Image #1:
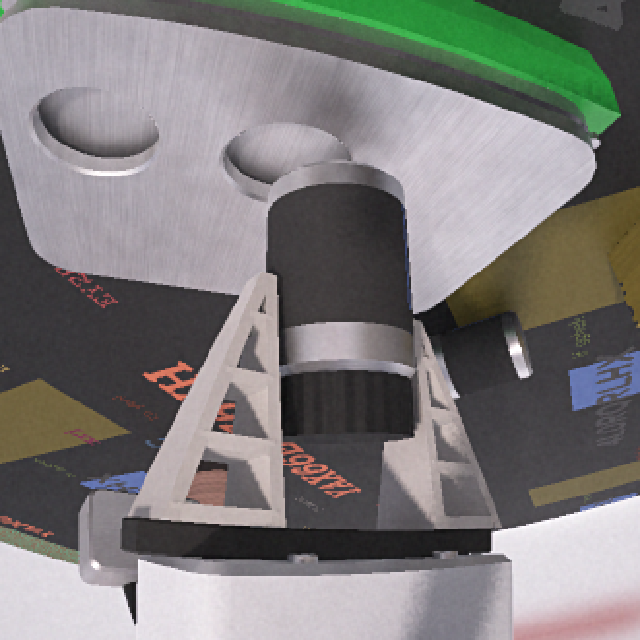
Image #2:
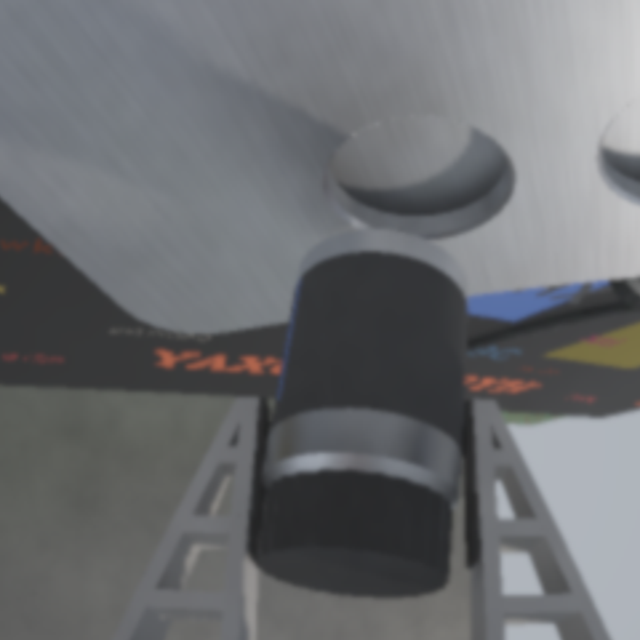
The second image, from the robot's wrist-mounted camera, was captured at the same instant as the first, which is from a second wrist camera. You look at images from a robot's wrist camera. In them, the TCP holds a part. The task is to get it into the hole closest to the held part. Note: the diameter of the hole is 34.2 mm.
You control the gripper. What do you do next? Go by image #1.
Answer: Swing the part's tail end 2 degrees to the left and 6 degrees nearer to the camera, pivoting on its leading end. Move the part 12.5 mm to the left and 7.8 mm further from the camera. Then slide it straight in.
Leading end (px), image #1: (336, 191)
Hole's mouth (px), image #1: (287, 168)
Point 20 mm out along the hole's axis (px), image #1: (282, 233)
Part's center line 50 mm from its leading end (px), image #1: (340, 400)
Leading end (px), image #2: (383, 276)
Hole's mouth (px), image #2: (419, 184)
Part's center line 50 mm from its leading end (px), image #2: (356, 525)
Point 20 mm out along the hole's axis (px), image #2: (422, 272)
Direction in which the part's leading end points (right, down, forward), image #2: [0.10, -0.91, 0.41]
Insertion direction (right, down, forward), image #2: [0.01, -0.93, 0.36]
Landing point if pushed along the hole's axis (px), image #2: (383, 226)
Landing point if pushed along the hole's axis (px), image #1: (337, 151)
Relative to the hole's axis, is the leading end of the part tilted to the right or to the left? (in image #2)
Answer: Right
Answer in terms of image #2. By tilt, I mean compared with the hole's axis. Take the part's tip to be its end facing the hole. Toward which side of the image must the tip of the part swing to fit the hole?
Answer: Left
